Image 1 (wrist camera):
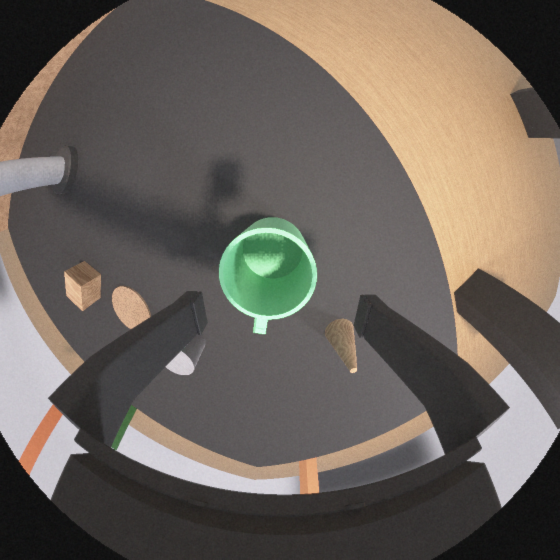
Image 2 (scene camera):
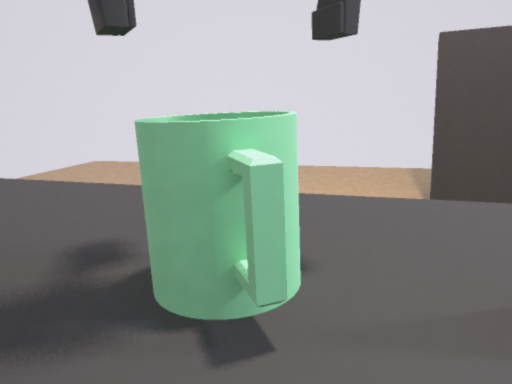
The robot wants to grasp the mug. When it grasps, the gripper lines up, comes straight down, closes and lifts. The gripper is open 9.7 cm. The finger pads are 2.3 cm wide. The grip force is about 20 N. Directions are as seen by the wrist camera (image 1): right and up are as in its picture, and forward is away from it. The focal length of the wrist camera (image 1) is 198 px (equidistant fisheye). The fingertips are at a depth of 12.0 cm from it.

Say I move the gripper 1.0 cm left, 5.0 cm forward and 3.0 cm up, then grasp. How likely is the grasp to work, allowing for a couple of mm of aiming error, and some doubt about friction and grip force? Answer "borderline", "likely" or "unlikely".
likely

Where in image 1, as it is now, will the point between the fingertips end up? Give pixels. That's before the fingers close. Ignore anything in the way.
(268, 267)

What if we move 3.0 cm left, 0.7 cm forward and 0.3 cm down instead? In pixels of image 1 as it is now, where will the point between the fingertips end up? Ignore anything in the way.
(235, 313)

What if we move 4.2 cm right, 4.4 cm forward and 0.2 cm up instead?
(329, 299)

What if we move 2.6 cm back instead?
(281, 319)

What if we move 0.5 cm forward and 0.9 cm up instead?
(280, 295)

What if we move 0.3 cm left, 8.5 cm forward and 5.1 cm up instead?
(277, 249)

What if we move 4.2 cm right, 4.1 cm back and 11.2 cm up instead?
(355, 115)

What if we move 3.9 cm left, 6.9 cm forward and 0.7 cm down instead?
(240, 306)
